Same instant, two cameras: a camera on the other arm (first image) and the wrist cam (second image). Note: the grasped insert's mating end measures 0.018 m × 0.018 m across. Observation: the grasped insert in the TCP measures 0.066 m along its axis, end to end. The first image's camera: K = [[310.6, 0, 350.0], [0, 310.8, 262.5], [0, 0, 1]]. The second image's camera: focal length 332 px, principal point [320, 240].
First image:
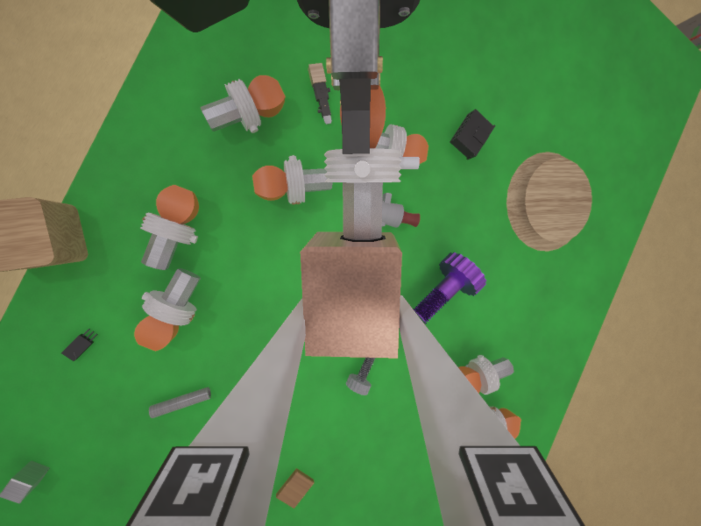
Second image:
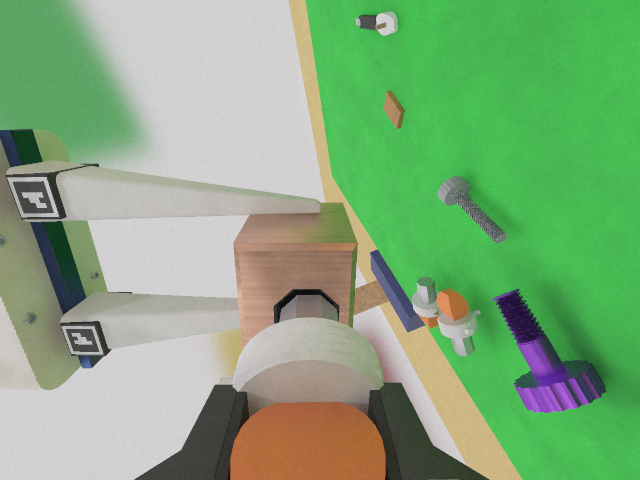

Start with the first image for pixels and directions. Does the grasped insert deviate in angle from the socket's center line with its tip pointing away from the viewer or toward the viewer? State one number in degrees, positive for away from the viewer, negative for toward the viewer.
0

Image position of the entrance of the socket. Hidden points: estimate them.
[362, 237]

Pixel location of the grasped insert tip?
[362, 236]

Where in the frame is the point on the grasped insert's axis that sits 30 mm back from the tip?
[362, 171]

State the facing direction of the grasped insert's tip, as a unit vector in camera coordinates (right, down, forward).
[0.01, 0.96, 0.28]

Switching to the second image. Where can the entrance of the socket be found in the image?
[306, 317]

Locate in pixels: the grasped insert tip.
[309, 317]

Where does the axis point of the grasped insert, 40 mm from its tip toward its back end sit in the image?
[308, 422]

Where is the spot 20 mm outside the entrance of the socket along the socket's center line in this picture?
[306, 359]

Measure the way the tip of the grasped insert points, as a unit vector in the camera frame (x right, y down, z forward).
[-0.03, -0.36, 0.93]

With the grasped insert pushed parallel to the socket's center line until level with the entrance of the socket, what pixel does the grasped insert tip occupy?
[309, 317]

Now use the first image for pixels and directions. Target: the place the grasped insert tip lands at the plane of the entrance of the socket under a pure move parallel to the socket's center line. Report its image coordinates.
[362, 236]

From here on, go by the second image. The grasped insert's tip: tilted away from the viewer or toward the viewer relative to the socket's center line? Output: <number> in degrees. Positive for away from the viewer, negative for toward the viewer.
0
